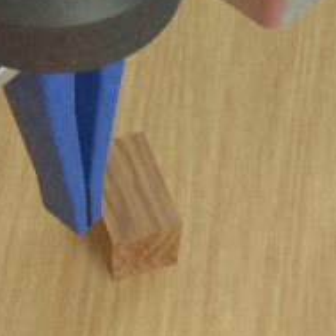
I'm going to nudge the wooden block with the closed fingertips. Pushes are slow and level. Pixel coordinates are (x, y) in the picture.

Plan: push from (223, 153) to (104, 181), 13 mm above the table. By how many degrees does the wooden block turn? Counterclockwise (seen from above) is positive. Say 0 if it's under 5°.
46

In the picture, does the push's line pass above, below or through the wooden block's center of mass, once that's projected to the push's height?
Above it

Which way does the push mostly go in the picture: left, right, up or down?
left
